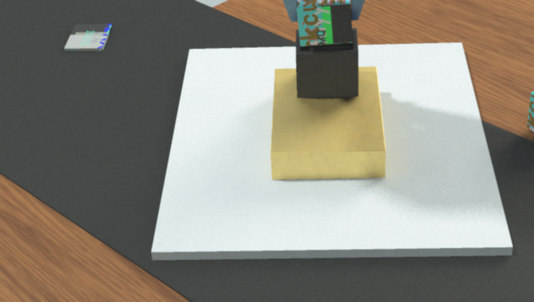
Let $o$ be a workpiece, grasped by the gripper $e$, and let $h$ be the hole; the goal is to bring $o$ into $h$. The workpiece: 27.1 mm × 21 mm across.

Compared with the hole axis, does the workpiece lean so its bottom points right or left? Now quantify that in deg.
3.4° right
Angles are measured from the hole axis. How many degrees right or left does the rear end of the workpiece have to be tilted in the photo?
3.4° right.
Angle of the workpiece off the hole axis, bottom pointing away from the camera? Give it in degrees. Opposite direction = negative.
-1.1
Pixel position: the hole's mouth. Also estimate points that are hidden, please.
[326, 40]
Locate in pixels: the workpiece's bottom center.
[326, 35]
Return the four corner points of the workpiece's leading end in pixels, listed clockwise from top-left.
[301, 28], [350, 24], [352, 42], [301, 46]
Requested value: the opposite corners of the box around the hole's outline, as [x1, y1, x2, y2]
[299, 29, 354, 51]
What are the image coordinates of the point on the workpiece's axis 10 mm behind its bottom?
[325, 18]
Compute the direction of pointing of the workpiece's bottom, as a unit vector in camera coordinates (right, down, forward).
[0.10, 0.83, 0.55]
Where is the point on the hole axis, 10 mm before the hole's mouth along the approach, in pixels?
[326, 23]
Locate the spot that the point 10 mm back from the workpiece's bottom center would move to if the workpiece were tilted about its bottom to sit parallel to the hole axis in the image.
[326, 18]
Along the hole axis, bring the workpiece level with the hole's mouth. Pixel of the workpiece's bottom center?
[326, 40]
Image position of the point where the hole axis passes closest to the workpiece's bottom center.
[326, 35]
